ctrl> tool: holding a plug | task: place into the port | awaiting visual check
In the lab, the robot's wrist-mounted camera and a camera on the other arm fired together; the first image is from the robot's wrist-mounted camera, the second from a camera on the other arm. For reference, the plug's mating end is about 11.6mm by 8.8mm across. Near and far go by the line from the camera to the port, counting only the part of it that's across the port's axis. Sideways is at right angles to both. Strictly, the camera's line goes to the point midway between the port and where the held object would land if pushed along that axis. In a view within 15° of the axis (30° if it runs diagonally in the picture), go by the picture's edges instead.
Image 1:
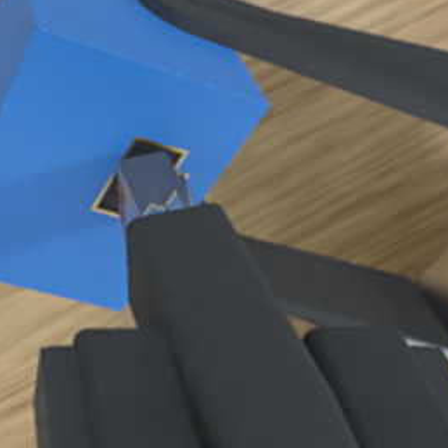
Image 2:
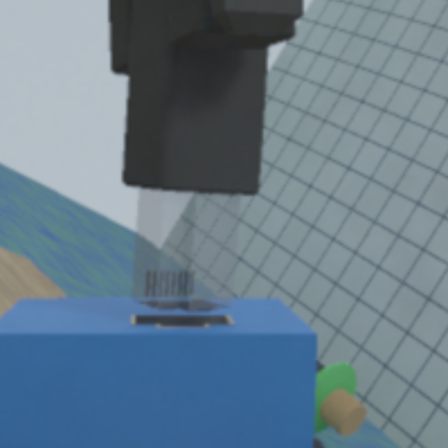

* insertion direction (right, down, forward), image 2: [0.00, 0.99, 0.17]
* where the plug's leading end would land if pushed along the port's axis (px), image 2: (181, 319)
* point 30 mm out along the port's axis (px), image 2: (182, 92)

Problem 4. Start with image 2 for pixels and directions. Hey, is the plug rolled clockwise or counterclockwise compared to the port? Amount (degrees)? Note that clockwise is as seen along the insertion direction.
counterclockwise, 30.0 deg
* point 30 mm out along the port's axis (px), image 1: (191, 337)
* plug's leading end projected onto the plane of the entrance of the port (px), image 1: (138, 181)
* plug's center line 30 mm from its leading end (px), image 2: (197, 76)
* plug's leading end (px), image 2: (181, 304)
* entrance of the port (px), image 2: (181, 319)
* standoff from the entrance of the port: 2.1 mm
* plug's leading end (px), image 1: (141, 190)

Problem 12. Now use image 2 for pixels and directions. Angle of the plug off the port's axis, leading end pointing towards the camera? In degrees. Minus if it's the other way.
-1.3
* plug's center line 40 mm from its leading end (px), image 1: (245, 411)
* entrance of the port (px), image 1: (138, 181)

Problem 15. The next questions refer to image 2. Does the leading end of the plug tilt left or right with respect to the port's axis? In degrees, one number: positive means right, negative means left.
-3.7

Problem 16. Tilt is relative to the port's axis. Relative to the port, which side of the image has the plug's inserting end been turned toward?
Left
